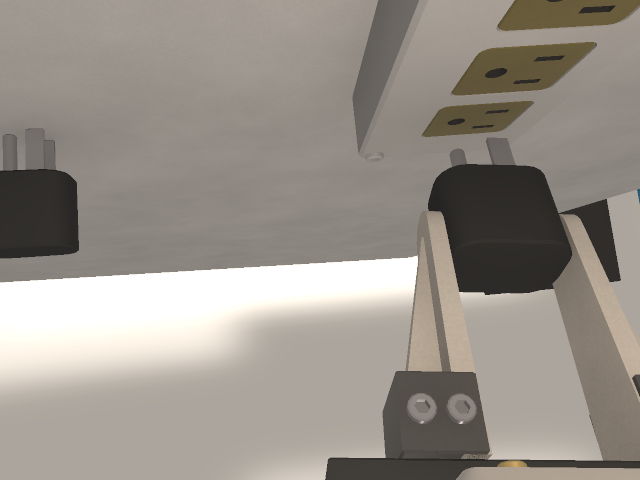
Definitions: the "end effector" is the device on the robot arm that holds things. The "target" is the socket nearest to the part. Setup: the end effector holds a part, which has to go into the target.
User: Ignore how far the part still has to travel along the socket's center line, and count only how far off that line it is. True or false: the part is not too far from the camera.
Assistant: False
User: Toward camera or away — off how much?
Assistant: 3.2 mm away from the camera.
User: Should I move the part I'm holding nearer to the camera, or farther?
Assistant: I should move it nearer.
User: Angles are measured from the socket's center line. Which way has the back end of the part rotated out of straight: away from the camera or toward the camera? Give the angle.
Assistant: Toward the camera, 30°
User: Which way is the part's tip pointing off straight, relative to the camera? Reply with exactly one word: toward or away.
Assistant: away
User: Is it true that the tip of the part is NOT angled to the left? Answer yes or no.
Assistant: no
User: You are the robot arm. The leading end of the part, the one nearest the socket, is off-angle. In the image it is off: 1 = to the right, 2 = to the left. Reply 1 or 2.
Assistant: 2
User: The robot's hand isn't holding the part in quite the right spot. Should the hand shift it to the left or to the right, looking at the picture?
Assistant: It should shift it to the right.
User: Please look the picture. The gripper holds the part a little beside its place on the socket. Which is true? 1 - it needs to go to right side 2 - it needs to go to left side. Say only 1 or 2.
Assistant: 1
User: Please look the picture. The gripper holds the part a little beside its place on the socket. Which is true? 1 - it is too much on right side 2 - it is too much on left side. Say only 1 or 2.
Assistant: 2
